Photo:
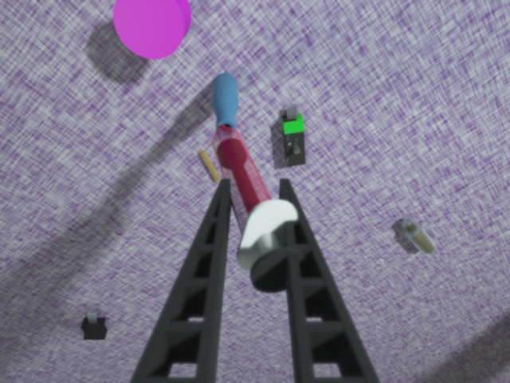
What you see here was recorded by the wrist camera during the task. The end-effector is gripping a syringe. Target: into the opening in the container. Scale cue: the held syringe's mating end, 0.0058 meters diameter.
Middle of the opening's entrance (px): [225, 129]
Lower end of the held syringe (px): [221, 128]
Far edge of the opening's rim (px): [225, 135]
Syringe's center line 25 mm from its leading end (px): [230, 150]
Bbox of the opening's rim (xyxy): [219, 123, 232, 135]
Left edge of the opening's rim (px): [219, 129]
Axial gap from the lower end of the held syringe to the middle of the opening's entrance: 2 mm
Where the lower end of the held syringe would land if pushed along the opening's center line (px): [221, 126]
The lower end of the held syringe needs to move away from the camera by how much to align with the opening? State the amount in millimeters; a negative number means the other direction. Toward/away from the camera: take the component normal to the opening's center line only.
2
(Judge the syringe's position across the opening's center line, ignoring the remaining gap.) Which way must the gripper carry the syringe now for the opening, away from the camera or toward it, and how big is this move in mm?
Away from the camera, 2 mm.
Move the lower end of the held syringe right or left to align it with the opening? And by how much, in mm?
2 mm right
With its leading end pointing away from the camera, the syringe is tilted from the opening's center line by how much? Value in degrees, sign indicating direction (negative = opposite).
-0.5
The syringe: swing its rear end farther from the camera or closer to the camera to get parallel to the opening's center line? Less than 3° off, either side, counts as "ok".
ok
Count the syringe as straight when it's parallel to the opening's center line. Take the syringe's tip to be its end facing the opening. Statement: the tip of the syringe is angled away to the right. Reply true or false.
false
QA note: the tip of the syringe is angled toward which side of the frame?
Left
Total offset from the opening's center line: 3 mm
